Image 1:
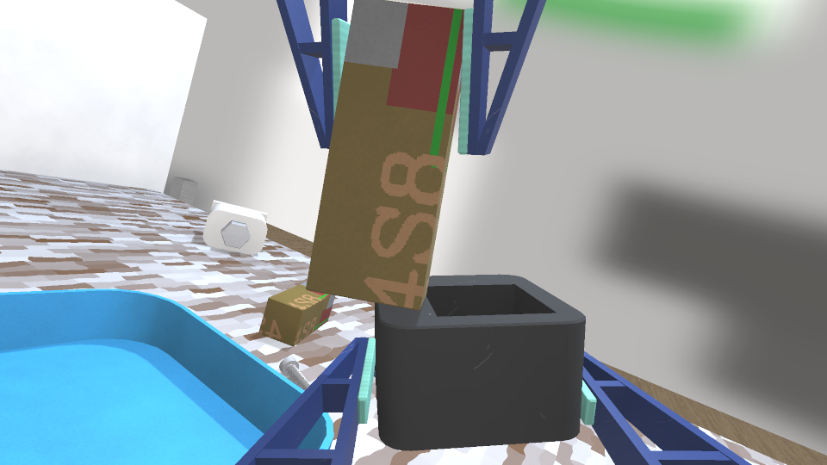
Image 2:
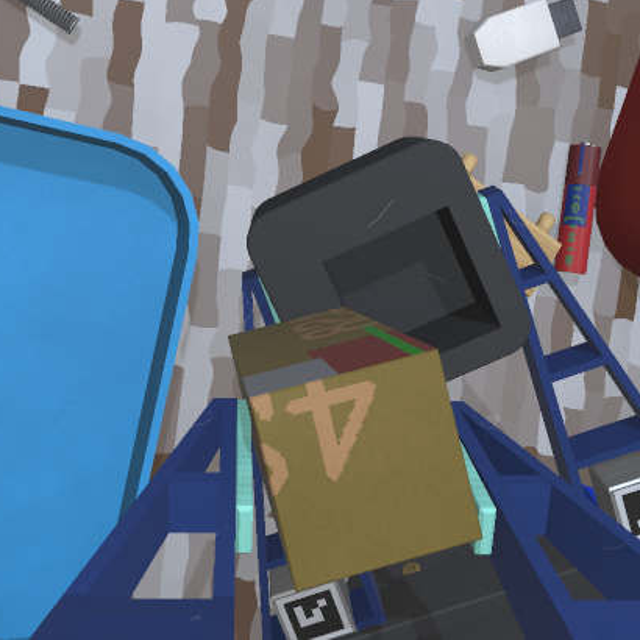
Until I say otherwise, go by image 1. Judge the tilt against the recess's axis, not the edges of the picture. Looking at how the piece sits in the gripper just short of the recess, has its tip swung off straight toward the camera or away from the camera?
Its tip has swung 7.2° toward the camera.
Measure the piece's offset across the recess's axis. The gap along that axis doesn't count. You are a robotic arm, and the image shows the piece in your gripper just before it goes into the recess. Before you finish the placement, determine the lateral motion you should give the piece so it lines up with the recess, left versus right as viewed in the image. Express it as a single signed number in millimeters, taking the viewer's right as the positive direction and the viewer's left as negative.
+26.5 mm
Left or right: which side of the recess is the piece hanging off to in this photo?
left
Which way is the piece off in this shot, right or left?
It's off to the left.
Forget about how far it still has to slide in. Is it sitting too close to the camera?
Yes
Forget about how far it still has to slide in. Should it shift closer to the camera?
No
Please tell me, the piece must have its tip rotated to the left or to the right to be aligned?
To the right.
